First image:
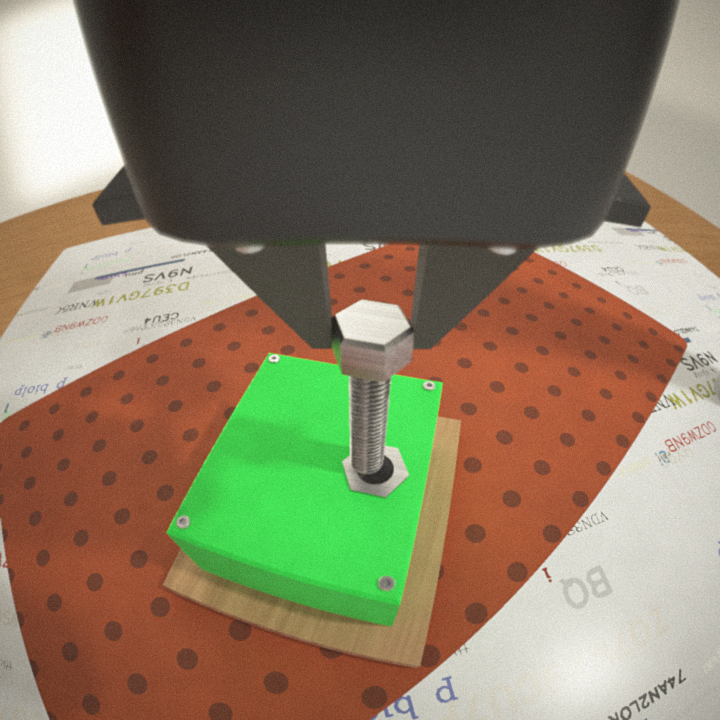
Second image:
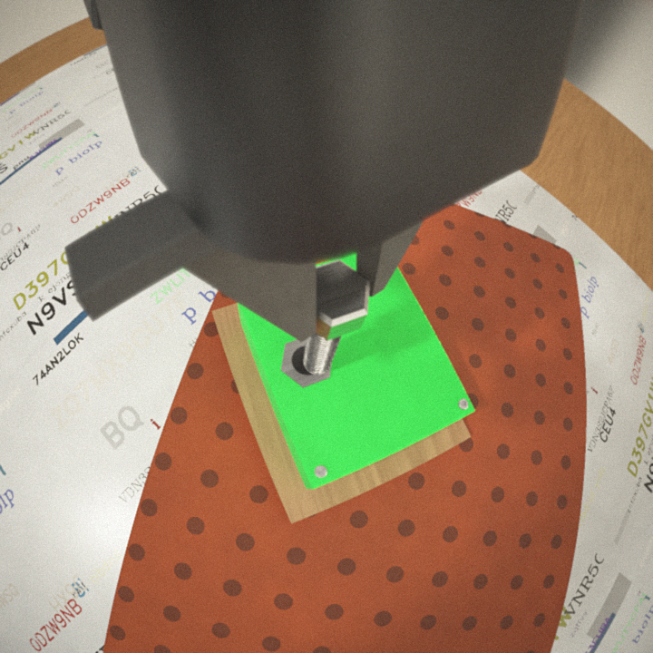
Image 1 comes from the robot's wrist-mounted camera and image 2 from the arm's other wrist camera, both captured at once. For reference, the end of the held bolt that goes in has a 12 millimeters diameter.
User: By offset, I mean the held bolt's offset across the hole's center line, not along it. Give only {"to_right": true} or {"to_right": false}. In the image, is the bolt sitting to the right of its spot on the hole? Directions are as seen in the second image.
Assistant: {"to_right": true}

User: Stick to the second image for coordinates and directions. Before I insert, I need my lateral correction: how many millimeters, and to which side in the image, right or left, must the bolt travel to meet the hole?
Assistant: 4.2 mm, left

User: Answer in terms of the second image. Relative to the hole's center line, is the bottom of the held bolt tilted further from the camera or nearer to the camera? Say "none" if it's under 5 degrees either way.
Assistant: none

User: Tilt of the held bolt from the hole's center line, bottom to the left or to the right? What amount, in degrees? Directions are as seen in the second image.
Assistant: Right, 1 degree
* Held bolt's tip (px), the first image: [366, 461]
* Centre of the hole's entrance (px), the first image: [375, 468]
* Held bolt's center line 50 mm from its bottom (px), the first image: [370, 356]
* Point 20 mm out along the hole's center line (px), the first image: [376, 434]
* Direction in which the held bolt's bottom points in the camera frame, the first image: [-0.01, 0.74, 0.68]
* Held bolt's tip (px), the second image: [316, 361]
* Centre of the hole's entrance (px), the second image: [307, 360]
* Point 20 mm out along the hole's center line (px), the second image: [311, 342]
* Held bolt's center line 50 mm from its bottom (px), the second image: [331, 308]
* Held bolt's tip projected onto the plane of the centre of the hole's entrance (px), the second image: [316, 361]
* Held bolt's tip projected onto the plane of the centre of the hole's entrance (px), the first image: [366, 461]
